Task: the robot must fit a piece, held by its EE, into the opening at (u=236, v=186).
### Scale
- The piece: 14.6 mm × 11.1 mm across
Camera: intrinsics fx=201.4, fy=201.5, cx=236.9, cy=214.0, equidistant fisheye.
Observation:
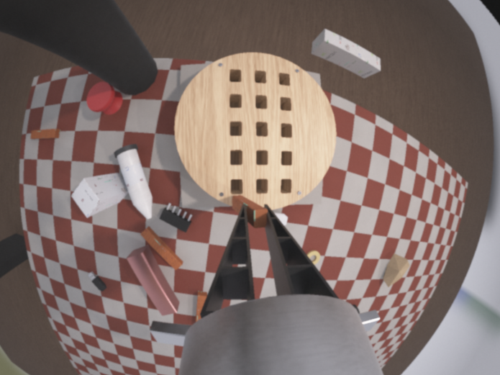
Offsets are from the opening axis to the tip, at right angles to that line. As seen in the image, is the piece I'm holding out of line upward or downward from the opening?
downward
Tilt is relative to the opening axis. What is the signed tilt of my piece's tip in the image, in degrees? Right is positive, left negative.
-9°
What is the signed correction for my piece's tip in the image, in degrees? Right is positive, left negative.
9°
